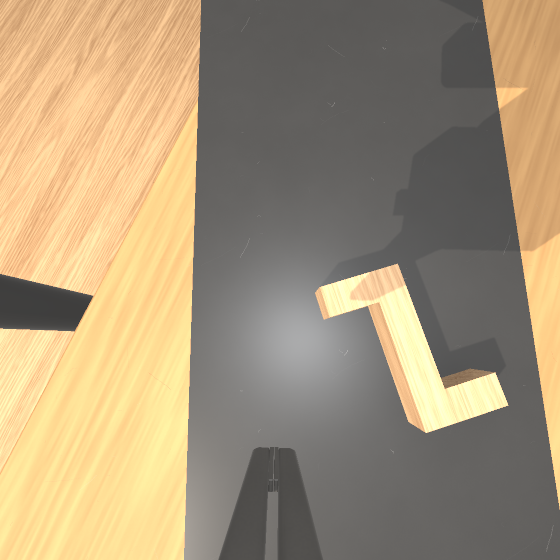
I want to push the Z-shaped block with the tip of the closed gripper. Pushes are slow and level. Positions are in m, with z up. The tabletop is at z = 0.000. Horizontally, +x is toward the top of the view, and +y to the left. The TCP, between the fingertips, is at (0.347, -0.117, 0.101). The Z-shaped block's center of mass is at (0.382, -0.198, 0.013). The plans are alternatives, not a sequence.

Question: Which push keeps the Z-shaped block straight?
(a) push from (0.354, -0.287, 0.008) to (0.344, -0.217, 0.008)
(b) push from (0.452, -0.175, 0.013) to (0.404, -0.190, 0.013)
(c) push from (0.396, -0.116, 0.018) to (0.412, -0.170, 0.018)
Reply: (b)
